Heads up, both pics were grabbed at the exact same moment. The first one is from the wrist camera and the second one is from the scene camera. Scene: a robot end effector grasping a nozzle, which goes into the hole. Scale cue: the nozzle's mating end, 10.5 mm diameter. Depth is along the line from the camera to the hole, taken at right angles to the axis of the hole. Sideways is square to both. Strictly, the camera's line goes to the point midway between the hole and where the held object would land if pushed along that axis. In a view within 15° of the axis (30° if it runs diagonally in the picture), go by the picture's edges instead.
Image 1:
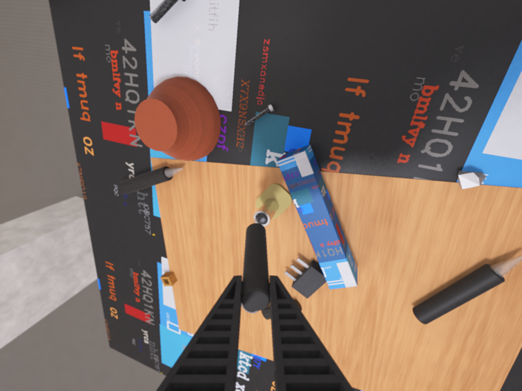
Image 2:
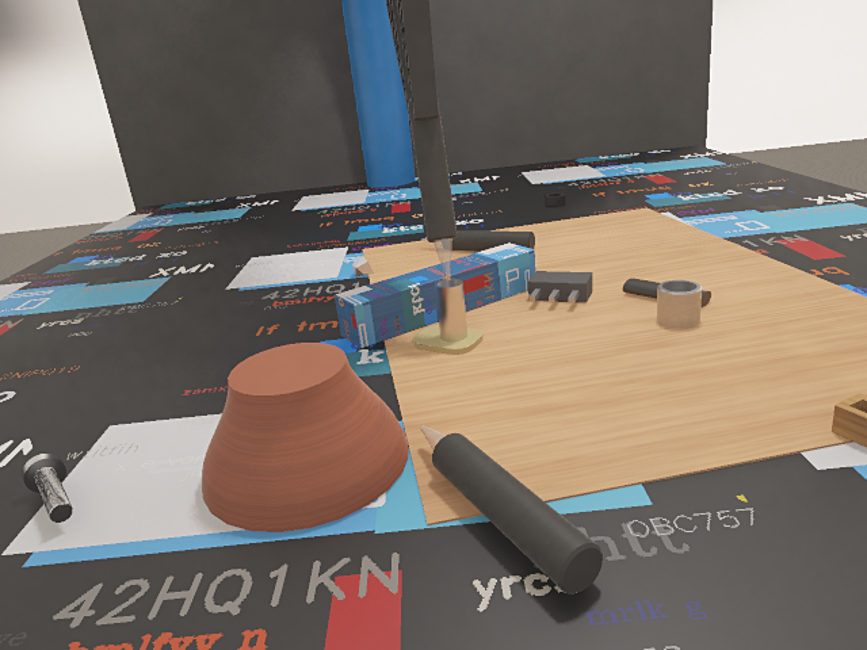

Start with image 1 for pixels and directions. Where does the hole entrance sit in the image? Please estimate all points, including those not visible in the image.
[261, 218]
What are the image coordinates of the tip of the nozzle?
[255, 218]
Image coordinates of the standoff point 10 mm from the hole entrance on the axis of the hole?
[258, 223]
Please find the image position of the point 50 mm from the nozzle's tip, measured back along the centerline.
[255, 250]
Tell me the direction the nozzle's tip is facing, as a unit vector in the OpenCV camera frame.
[0.00, -0.38, 0.93]
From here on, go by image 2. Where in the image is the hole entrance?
[448, 283]
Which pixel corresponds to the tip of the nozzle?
[448, 280]
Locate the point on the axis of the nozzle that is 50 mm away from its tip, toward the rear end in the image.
[435, 188]
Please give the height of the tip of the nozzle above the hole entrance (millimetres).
3.1 mm
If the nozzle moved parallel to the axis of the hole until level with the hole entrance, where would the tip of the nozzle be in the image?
[448, 285]
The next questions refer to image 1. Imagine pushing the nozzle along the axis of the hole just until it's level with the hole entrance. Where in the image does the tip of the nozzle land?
[257, 217]
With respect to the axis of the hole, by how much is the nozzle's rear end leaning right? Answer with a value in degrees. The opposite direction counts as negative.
+17
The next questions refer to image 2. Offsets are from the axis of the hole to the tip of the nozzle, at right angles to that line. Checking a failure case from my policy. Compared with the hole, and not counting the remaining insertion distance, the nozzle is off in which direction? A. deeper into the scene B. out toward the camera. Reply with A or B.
B
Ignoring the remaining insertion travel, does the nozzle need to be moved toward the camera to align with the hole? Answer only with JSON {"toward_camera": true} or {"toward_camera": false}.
{"toward_camera": false}
